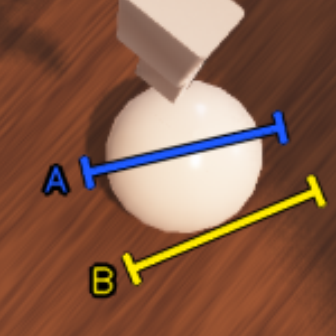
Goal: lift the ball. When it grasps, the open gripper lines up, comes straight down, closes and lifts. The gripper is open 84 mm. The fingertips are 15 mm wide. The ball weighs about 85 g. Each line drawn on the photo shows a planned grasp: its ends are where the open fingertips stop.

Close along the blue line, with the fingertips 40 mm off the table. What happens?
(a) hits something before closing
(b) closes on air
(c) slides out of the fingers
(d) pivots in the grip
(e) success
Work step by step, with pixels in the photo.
Open fingertips: (87, 172) and (280, 127)
Way in: clear.
The fingers overlap it by 24 mm from their tips.
Width at the pads: 61 mm
Once gripped, the pads press on it about 10° from head-on.
Weight: about 85 g
Center of mass: (182, 156), 1 mm horizontally from the middle of where it's gripped
The pads can hold that.
Answer: e
